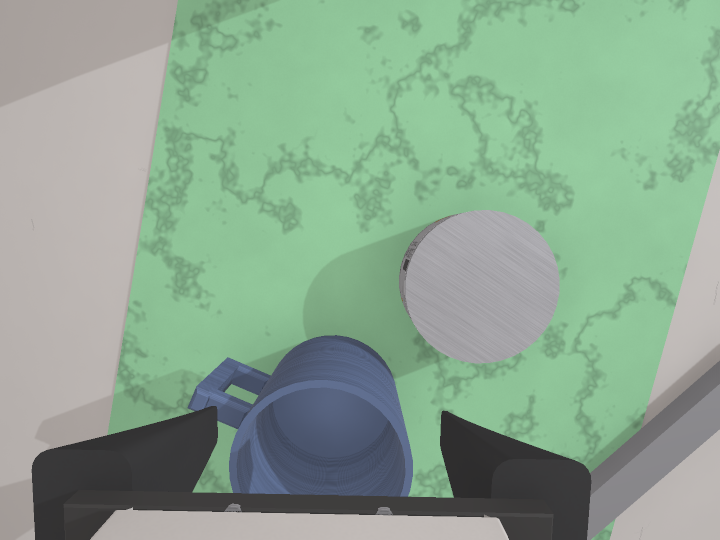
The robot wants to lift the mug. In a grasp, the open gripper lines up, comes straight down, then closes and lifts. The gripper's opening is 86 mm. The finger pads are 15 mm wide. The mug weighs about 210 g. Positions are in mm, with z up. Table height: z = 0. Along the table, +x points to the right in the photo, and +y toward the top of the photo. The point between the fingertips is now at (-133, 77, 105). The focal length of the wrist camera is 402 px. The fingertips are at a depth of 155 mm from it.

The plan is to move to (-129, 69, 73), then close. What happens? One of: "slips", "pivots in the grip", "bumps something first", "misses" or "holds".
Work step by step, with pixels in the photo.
Open fingertips: (249, 409) and (434, 412)
Their height above the table: 73 mm
Way in: a finger hits the mug at (241, 424).
Answer: bumps something first
